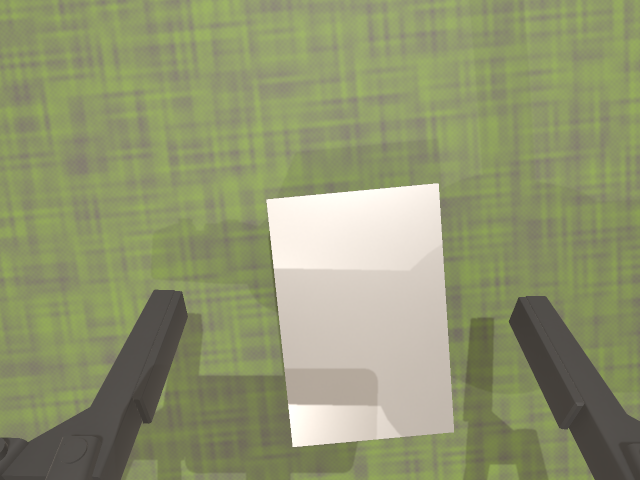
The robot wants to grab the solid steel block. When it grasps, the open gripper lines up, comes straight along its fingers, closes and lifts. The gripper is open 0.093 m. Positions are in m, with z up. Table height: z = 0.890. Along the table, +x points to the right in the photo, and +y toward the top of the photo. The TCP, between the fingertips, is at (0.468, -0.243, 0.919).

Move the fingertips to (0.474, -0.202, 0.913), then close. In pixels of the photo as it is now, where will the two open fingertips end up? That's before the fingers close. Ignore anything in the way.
(206, 158) and (529, 164)

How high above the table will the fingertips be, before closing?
0.023 m

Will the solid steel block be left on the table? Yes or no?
Yes

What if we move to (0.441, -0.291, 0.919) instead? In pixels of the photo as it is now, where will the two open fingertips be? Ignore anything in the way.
(96, 463) and (411, 467)

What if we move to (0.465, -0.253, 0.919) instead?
(173, 336) and (498, 342)

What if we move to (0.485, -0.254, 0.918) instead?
(247, 339) and (567, 344)

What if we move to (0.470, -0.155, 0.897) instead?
(204, 8) and (501, 15)
